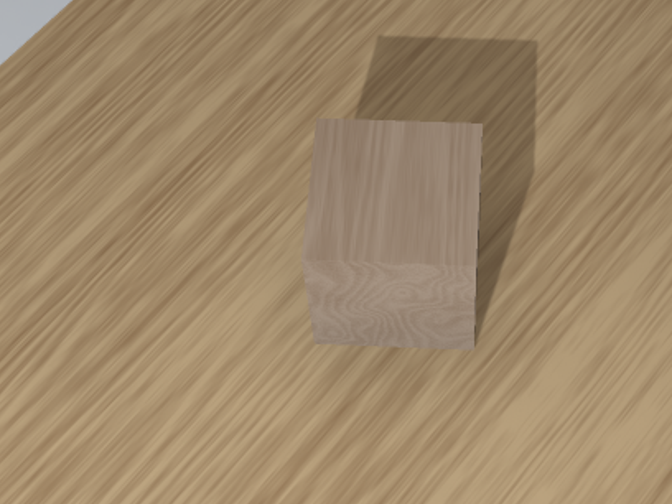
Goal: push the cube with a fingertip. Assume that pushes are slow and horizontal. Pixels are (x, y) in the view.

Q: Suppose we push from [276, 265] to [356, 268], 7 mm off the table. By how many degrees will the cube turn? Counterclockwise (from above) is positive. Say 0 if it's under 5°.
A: 0

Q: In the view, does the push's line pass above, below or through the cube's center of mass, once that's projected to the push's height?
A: Through it

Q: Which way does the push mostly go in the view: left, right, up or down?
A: right
